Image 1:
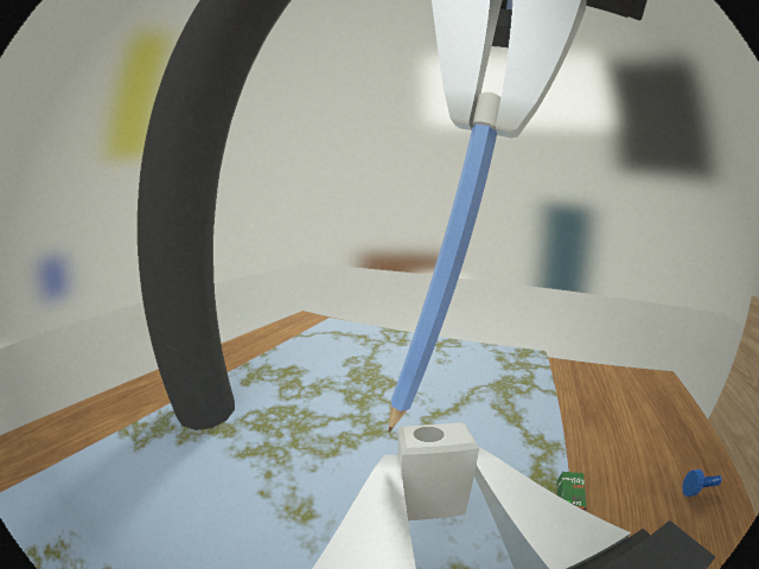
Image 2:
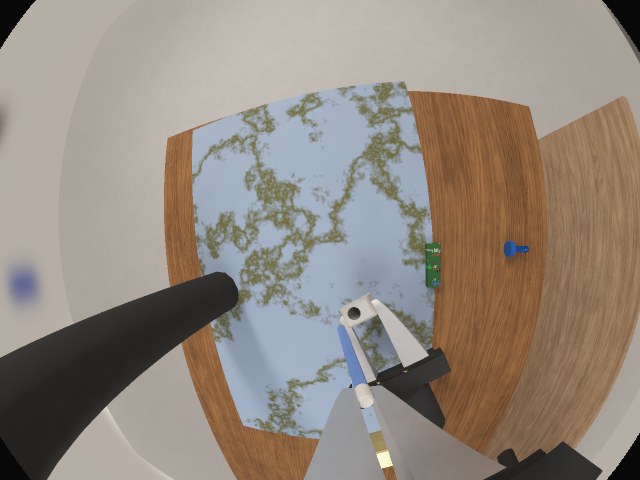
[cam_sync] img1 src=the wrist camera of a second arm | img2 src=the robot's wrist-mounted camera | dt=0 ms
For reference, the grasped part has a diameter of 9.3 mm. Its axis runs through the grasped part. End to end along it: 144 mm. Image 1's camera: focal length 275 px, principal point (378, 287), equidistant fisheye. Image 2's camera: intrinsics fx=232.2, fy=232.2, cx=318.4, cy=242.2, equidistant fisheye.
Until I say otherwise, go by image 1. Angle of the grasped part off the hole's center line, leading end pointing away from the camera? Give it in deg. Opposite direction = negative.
12
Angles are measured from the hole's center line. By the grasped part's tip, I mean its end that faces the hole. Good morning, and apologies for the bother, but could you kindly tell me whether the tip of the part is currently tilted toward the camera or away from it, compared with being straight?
Away
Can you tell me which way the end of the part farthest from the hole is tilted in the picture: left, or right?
Right
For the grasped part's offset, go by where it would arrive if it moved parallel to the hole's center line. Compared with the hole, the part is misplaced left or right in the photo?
Left
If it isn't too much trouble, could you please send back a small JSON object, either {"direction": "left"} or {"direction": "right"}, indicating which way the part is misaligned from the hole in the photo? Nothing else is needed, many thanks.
{"direction": "left"}
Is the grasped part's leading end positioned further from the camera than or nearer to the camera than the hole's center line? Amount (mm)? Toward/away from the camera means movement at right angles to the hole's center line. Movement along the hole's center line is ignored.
nearer, 5 mm
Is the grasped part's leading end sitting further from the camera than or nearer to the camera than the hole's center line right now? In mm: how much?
nearer, 5 mm
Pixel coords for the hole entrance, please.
(428, 434)
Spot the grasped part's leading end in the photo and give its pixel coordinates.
(389, 431)
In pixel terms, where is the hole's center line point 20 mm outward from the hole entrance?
(431, 397)
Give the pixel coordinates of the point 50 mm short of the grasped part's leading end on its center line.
(424, 338)
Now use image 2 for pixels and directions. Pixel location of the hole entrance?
(354, 313)
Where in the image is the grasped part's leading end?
(339, 323)
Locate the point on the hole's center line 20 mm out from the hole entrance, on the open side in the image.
(350, 317)
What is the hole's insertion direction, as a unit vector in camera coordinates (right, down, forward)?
[0.32, 0.11, 0.94]
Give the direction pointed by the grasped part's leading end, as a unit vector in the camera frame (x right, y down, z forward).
[-0.02, 0.02, 1.00]
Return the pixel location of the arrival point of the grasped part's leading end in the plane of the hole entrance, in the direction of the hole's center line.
(340, 322)
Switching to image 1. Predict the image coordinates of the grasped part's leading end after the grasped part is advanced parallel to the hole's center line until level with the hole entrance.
(389, 437)
